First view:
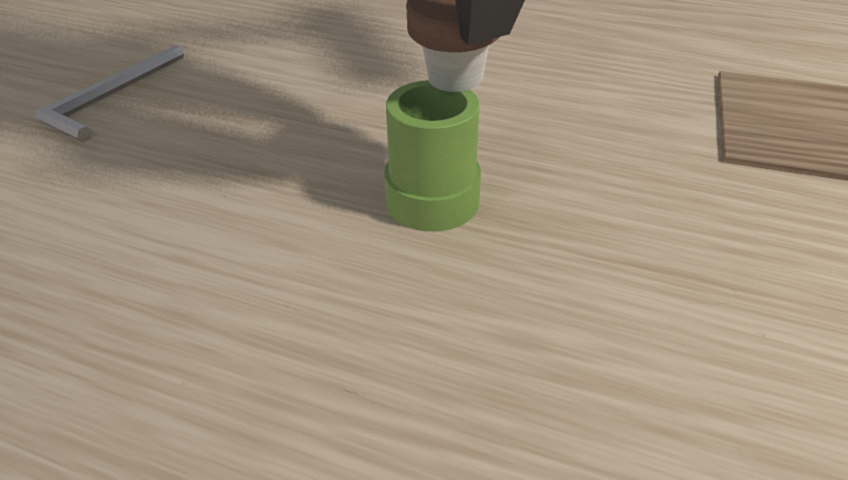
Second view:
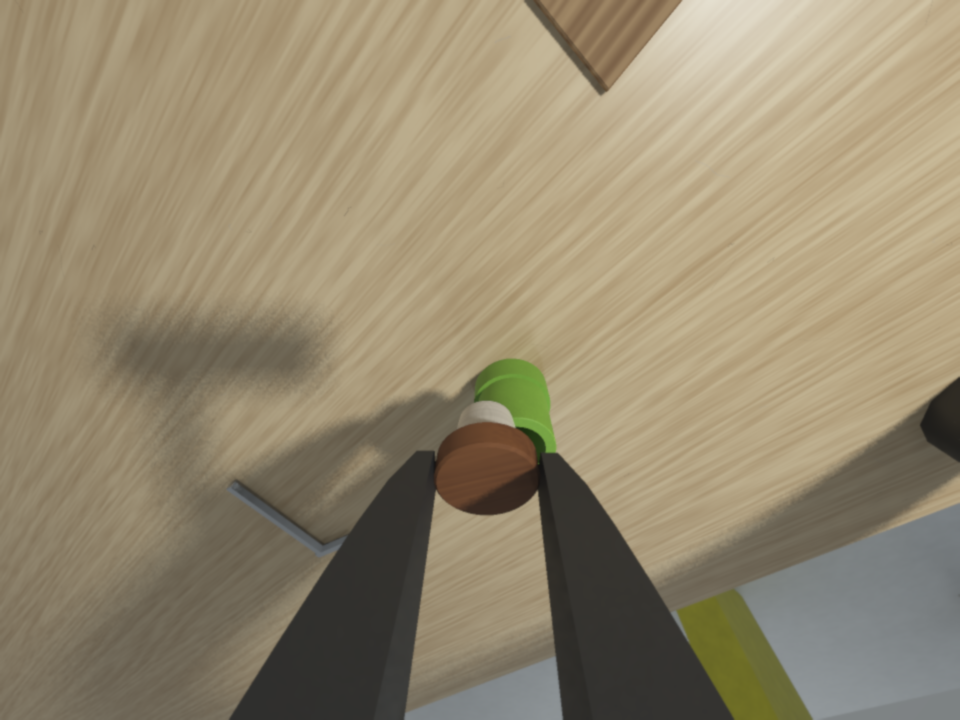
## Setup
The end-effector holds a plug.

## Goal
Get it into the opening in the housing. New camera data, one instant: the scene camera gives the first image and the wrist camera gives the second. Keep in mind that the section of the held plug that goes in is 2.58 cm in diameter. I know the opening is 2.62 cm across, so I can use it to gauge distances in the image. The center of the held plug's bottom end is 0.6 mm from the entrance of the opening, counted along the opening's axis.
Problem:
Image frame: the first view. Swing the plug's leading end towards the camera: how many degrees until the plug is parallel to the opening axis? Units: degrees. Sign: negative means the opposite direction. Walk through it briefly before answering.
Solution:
If it were straight, the plug would be seen about 62° from end-on
It's seen about 60° from end-on
Its back end leans 62 - 60 = 2° nearer to the camera, so its leading end points further from the camera
Answer: 2

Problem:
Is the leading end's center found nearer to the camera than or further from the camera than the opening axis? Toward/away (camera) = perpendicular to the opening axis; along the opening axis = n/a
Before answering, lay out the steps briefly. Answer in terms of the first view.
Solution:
The first view: leading end at (455, 76), opening at (432, 102)
The second view: leading end at (486, 421), opening at (515, 450)
Let g be the gap along the axis, d the offset away from the first view's camera, and s the offset to the right in the first view
s ≈ 8.6 mm
In the first view it looks 9.8 mm out along the axis: 0.86 g + 0.5 d - 0.01 s = 9.8
In the second view it looks -11.2 mm across the axis (right is positive): -0.85 d + 0.53 s = -11.2
Solving: g = 0.7 mm, d = 18.5 mm
Answer: Further
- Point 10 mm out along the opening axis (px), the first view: (432, 78)
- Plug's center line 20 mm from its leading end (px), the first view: (455, 29)
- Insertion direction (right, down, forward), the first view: [0.01, 0.75, 0.66]
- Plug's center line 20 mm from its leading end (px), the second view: (486, 458)
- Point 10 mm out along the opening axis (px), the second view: (517, 467)
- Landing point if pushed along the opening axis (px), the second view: (486, 421)
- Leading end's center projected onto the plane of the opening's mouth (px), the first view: (455, 78)
